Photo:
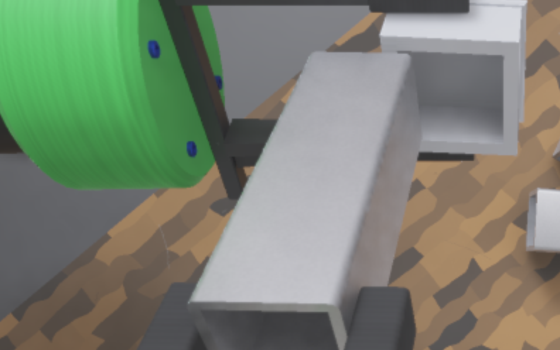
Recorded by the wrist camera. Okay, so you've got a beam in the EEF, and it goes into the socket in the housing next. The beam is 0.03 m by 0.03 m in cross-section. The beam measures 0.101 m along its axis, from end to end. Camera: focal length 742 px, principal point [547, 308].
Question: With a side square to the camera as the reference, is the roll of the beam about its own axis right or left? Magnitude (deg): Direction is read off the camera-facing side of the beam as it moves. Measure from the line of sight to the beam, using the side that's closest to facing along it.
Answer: left, 25.1°

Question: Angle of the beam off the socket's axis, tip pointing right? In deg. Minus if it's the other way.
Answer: 0.9

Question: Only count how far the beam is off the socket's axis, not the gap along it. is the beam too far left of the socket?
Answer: yes

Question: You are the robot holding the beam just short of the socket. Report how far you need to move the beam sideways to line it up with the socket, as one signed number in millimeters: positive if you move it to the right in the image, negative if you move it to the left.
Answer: +24.5 mm

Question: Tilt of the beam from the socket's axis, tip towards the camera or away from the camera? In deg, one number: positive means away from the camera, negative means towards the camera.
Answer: 1.9

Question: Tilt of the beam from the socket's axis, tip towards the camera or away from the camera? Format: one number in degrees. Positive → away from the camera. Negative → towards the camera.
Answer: 1.9

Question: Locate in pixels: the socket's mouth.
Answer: [453, 99]

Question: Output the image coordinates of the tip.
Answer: [368, 99]

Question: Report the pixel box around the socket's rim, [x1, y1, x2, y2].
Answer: [396, 50, 503, 143]

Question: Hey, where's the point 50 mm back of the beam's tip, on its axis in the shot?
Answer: [332, 200]

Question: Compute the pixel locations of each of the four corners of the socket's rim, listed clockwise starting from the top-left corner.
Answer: [396, 50], [503, 55], [503, 143], [407, 139]

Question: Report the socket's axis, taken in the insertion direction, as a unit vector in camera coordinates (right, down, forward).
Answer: [0.01, -0.74, 0.67]

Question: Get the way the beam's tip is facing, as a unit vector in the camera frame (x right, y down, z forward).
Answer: [0.01, -0.72, 0.69]

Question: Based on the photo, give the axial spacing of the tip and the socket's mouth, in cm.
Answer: 0.33 cm

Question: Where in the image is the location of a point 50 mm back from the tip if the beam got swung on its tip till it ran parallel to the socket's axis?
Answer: [335, 206]

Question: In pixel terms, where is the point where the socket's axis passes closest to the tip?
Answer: [452, 105]

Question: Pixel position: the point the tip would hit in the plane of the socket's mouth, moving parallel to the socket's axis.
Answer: [370, 93]
